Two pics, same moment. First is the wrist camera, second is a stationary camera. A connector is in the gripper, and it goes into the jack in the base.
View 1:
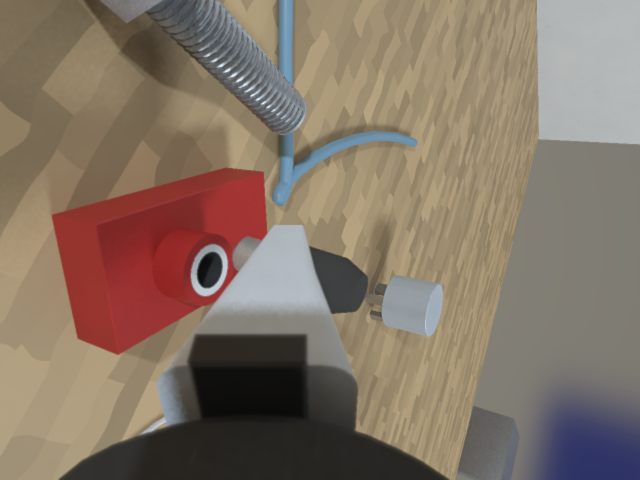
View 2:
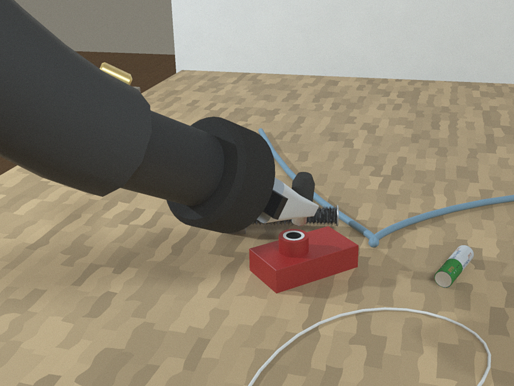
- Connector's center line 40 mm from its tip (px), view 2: [304, 178]
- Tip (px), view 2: [298, 223]
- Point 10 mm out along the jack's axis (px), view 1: [234, 276]
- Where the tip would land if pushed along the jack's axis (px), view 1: [224, 249]
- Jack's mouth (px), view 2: [293, 235]
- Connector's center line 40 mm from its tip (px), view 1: [351, 290]
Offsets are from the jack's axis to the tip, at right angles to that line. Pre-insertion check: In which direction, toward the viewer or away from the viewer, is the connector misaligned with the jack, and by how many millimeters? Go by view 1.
Away from the viewer, 4.5 mm
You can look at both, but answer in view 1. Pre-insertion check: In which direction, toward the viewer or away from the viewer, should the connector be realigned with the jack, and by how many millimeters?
Toward the viewer, 4.5 mm
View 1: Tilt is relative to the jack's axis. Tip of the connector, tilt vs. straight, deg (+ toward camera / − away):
5°
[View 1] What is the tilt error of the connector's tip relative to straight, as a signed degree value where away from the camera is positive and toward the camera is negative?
-5°
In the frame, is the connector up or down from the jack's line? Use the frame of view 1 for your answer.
It's up from the line in the frame.
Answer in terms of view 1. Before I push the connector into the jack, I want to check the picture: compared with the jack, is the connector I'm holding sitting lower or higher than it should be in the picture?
higher
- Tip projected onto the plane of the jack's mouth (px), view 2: [298, 230]
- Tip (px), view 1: [240, 252]
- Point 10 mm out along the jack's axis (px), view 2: [293, 223]
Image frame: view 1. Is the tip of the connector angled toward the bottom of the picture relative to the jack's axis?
No
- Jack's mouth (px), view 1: [210, 270]
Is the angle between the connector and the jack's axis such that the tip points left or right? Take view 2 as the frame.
Left
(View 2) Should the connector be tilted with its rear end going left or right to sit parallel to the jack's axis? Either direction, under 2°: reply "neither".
Left
